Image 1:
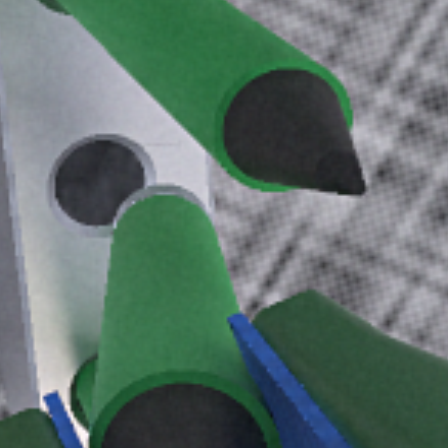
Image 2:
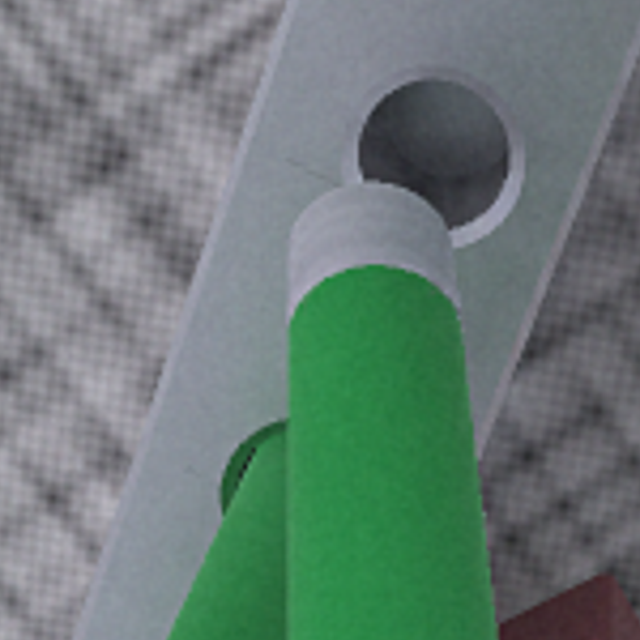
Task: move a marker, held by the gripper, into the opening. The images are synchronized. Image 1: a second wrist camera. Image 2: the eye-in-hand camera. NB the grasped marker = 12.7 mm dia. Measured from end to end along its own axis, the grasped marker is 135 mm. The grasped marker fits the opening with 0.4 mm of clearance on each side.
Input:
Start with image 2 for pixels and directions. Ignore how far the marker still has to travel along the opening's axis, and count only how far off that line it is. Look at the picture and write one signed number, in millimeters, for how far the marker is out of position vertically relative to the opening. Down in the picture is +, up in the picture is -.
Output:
+2 mm
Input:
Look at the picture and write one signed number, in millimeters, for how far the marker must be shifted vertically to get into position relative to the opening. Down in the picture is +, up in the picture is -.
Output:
-2 mm
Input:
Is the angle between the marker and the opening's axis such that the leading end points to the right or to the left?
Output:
Left
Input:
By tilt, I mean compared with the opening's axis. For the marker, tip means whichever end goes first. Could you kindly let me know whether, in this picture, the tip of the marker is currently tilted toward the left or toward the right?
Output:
The tip is tilted toward the left.
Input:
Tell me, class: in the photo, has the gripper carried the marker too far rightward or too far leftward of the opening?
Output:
It has carried it too far leftward.
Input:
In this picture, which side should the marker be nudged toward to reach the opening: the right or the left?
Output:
It should be nudged toward the right.
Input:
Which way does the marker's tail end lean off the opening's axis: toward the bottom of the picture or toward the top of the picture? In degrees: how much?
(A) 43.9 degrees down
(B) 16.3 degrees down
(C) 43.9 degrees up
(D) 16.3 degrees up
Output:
B
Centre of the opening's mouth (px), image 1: [101, 186]
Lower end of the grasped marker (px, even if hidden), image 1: [162, 230]
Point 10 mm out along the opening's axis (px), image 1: [117, 207]
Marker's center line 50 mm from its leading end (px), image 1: [168, 295]
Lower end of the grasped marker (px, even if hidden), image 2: [369, 250]
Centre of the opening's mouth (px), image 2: [433, 159]
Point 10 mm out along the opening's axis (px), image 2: [424, 182]
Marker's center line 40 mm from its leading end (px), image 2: [388, 560]
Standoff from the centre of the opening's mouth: 28 mm
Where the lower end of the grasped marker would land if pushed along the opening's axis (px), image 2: [401, 176]
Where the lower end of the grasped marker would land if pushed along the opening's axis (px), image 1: [114, 168]
